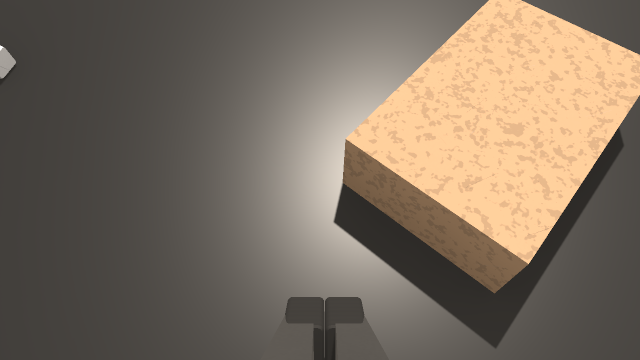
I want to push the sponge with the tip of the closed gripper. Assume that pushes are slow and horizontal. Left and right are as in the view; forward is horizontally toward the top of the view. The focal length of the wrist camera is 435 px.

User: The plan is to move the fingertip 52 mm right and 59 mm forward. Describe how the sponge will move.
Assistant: It slides along with almost no turn.
